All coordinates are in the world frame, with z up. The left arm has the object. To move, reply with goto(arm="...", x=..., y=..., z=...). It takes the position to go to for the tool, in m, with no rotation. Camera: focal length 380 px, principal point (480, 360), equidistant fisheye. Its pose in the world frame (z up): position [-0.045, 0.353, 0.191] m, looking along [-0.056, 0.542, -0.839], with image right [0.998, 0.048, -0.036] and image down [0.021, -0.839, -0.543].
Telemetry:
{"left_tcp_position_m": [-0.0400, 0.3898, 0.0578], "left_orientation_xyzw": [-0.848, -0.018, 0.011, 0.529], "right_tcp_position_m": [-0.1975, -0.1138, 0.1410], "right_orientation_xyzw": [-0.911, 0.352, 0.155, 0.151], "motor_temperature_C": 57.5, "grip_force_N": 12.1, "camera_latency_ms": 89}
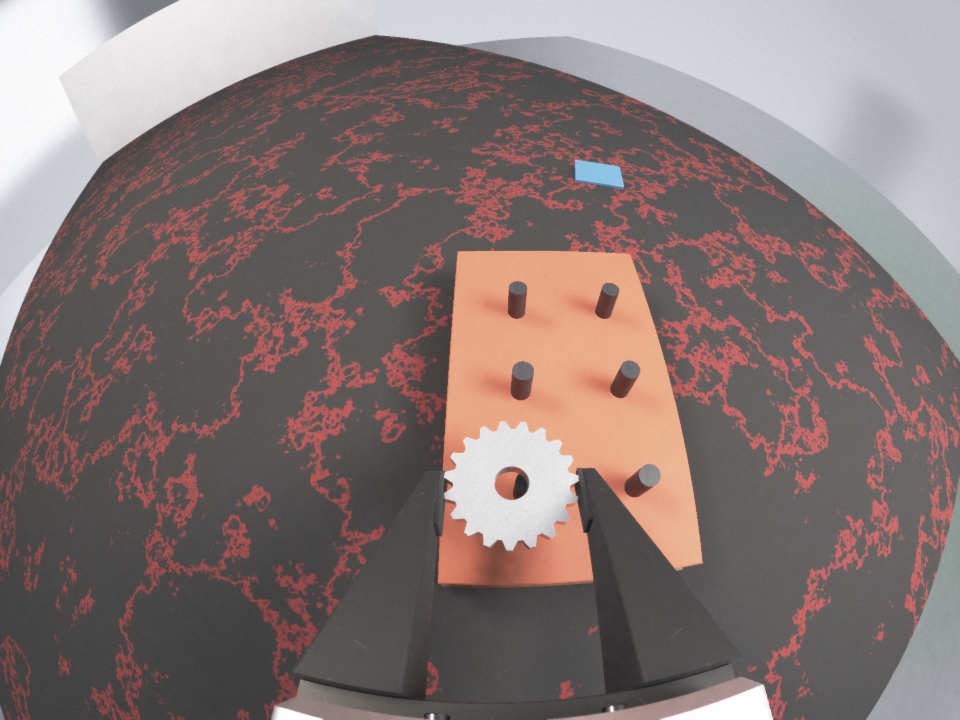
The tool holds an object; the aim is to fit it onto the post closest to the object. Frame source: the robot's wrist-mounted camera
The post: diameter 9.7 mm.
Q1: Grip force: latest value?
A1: 12.1 N

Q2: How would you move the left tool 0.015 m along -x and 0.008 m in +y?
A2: goto(arm="left", x=-0.0550, y=0.3978, z=0.0578)

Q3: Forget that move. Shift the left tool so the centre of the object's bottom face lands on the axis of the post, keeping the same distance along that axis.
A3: goto(arm="left", x=-0.0334, y=0.3935, z=0.0578)
